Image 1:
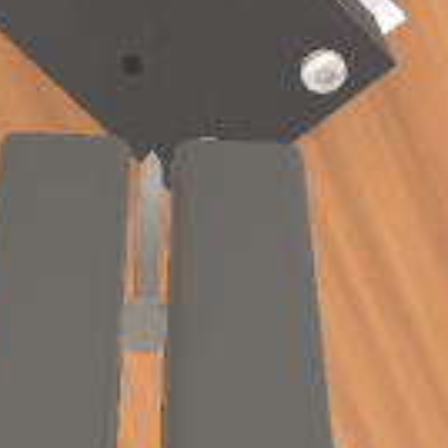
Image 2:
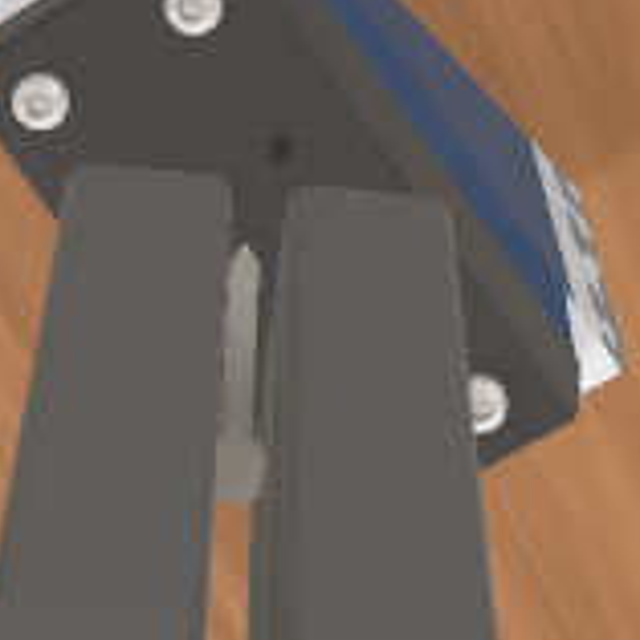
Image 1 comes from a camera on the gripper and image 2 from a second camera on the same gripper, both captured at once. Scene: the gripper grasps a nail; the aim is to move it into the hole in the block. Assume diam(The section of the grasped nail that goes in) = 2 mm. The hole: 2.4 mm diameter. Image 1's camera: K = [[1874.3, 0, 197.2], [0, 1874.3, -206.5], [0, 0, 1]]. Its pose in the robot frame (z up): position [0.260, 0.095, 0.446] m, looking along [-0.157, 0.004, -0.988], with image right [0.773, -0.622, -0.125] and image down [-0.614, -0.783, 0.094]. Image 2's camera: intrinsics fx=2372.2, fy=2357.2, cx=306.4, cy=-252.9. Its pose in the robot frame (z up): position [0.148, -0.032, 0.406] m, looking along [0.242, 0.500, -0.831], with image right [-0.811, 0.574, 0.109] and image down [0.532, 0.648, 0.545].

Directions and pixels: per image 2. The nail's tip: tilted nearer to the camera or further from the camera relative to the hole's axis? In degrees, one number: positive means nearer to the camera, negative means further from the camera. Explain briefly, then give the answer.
If it were straight, the nail would be seen about 27° from end-on
It's seen about 31° from end-on
Its rear end leans 31 - 27 = 4° further from the camera, so its tip points nearer to the camera
So: +4
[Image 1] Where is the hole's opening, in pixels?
(132, 65)
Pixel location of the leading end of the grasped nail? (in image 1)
(152, 152)
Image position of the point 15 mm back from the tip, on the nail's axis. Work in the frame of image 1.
(147, 245)
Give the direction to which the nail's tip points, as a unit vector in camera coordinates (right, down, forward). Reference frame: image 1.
[0.00, -0.33, 0.94]
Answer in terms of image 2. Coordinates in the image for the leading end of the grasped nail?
(245, 244)
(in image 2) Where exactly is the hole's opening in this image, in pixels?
(279, 151)
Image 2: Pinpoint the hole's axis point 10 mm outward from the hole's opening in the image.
(258, 204)
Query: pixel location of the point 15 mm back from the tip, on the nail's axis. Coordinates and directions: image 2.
(239, 365)
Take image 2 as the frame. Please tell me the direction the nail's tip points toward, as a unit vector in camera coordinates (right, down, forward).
[0.00, -0.33, 0.94]
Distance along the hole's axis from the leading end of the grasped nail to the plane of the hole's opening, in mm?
15.4 mm
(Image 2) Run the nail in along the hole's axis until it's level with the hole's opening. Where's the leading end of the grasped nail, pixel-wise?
(278, 160)
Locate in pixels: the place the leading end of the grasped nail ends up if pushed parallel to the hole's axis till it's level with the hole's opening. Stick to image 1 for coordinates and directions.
(132, 59)
